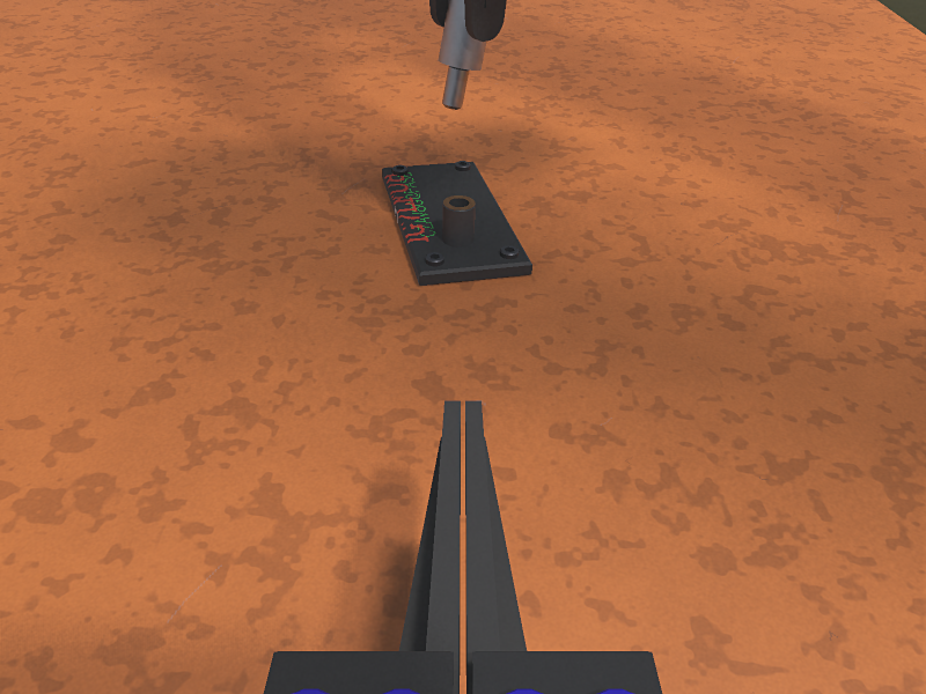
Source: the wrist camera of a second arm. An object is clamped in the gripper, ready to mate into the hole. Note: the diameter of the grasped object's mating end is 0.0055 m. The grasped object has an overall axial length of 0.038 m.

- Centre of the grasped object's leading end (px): (451, 107)
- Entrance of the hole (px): (459, 202)
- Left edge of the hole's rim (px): (449, 202)
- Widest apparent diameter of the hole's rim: 20 px
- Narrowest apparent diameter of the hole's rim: 9 px
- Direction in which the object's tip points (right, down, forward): [-0.20, 0.87, 0.46]
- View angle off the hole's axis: 63°
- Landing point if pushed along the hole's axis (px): (449, 205)
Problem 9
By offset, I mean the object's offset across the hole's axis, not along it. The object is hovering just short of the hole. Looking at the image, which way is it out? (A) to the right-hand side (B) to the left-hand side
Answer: B
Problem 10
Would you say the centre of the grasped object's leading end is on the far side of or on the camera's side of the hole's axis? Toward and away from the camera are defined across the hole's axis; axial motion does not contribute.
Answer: Camera's side
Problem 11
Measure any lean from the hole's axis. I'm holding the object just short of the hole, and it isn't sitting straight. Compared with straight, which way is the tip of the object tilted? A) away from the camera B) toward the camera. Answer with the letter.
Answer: B
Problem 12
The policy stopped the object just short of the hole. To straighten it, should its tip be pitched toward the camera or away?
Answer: Its tip should be pitched away from the camera.
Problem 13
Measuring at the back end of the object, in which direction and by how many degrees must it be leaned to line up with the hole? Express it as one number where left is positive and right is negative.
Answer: +10°
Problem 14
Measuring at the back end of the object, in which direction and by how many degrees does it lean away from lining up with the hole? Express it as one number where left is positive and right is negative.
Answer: -10°
